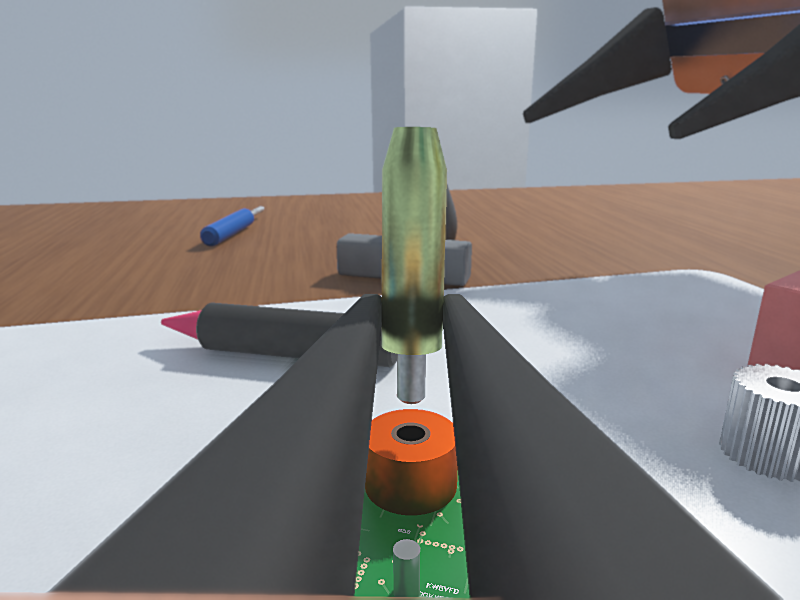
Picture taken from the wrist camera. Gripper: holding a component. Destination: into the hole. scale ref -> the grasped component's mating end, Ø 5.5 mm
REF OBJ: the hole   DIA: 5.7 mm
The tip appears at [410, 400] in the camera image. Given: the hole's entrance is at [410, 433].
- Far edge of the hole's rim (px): [410, 425]
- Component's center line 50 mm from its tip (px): [415, 129]
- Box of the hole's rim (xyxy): [396, 425, 425, 441]
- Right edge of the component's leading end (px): [420, 400]
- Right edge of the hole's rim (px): [425, 433]
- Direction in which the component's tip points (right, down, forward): [-0.01, 0.97, 0.22]
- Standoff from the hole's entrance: 7.7 mm
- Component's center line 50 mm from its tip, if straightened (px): [411, 129]
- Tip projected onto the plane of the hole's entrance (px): [410, 435]

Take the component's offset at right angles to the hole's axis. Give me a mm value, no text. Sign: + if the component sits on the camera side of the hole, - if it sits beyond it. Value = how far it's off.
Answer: 0.6

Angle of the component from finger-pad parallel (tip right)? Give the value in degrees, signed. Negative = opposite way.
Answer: -1

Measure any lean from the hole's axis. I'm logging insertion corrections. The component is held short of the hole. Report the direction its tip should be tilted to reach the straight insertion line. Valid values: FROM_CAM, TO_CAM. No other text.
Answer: FROM_CAM
